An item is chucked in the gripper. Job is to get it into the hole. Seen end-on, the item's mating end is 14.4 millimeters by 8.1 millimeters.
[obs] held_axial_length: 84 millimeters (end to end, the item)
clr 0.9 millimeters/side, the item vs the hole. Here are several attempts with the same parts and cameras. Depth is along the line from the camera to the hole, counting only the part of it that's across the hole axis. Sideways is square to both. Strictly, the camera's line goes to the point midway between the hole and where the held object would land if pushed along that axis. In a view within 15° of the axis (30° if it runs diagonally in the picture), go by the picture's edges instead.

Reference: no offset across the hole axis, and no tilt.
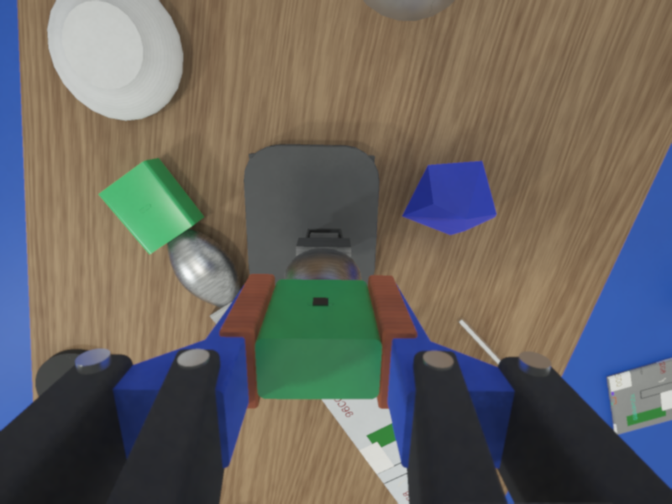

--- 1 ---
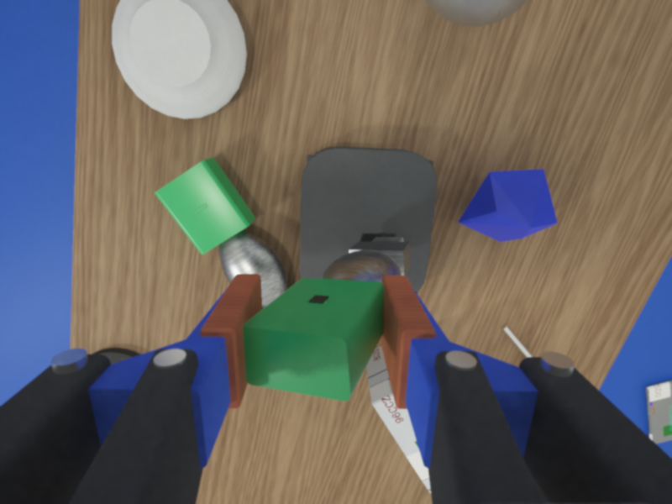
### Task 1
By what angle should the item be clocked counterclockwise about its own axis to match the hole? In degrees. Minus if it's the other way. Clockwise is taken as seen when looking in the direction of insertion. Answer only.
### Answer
-8
